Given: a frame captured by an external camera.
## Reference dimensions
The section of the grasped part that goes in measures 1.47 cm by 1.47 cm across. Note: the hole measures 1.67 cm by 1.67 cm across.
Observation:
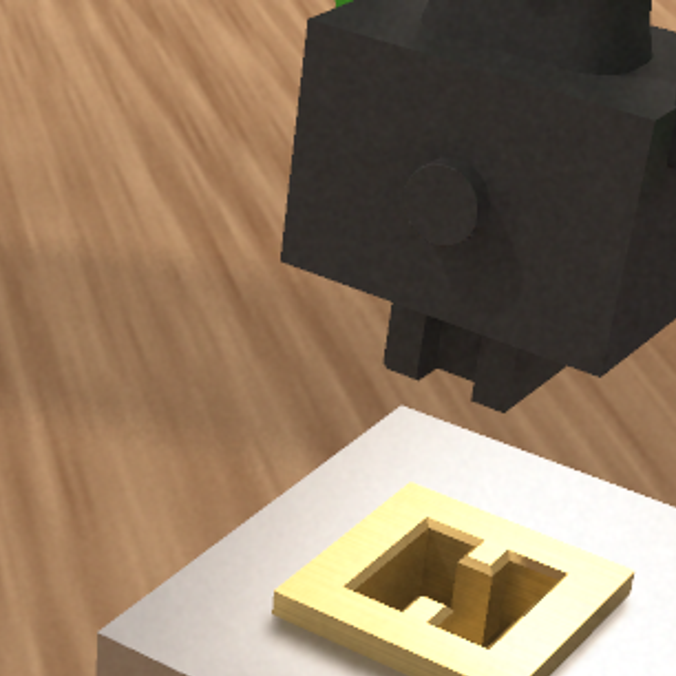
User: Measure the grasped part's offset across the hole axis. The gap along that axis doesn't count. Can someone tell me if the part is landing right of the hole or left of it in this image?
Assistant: It's landing left of it.
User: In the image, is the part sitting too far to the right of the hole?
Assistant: No
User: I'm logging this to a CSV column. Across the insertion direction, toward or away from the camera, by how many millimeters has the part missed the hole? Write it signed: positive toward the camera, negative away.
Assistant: -4.3
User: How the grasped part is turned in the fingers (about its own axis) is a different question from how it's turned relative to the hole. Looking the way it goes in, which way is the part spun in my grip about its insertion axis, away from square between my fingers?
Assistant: Counterclockwise
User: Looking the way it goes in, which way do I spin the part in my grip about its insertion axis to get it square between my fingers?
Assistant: Clockwise
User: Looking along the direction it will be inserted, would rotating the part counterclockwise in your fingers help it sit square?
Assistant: No
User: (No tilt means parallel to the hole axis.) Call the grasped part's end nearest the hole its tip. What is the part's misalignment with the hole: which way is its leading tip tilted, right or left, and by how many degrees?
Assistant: Left, 2 degrees
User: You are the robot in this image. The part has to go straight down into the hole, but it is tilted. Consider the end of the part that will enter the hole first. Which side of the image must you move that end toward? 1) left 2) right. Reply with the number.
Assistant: 2
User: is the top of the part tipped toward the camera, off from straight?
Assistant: no
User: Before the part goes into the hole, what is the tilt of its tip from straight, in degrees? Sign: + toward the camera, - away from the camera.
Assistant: +2°
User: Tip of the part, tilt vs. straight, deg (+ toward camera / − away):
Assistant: 2°
